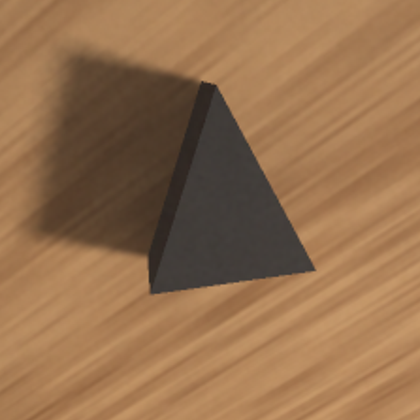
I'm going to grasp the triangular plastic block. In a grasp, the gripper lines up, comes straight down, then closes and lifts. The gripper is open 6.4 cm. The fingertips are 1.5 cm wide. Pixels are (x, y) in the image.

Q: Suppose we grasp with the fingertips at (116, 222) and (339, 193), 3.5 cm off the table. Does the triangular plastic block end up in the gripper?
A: No
